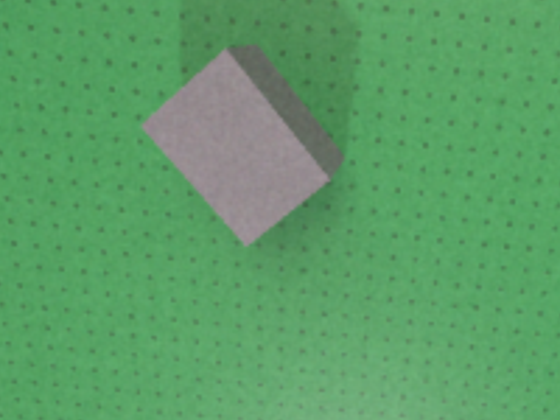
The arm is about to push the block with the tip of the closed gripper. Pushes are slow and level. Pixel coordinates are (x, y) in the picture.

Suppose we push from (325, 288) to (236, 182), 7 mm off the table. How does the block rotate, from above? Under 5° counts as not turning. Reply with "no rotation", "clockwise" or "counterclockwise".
clockwise
